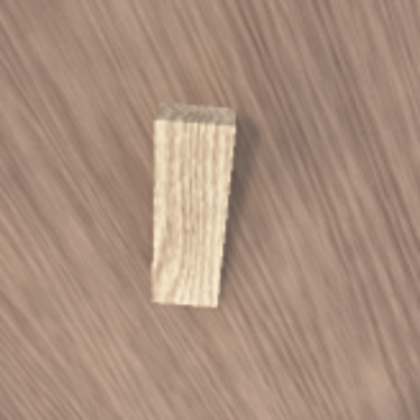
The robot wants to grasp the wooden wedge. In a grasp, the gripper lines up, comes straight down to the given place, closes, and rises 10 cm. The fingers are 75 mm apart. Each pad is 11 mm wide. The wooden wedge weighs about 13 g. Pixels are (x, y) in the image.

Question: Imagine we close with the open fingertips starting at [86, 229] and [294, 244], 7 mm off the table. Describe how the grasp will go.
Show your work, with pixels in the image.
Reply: Way in: clear.
The fingers overlap it by 4 mm from their tips.
Width at the pads: 24 mm
Once gripped, the pads press on it head-on.
Weight: about 13 g
Center of mass: [191, 193], 15 mm horizontally from the middle of where it's gripped
The pads can hold that.
Answer: It's held firmly, and lifts cleanly.
